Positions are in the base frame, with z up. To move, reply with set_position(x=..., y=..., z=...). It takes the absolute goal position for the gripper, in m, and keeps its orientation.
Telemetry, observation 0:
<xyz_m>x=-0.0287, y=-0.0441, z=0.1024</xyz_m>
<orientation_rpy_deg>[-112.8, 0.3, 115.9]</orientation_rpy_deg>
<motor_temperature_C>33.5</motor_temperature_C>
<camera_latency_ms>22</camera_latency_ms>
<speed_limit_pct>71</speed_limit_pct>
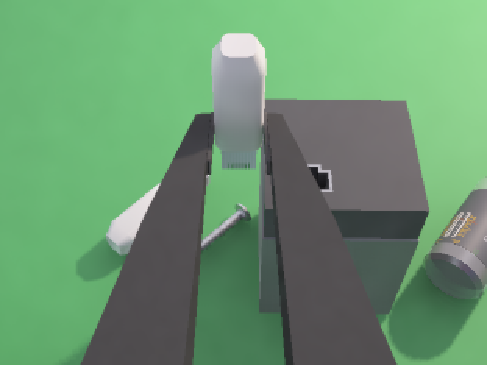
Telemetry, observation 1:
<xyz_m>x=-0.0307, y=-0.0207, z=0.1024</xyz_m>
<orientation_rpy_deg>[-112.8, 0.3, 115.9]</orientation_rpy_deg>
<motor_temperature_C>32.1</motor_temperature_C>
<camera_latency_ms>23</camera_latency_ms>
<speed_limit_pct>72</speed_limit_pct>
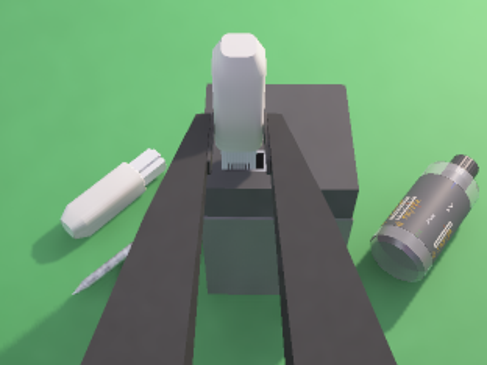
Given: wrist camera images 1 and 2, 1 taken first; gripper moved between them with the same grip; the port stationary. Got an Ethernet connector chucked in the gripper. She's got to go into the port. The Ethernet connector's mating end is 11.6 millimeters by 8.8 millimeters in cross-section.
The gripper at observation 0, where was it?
x=-0.0287, y=-0.0441, z=0.1024

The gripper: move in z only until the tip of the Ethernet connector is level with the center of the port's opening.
set_position(x=-0.0307, y=-0.0207, z=0.1012)
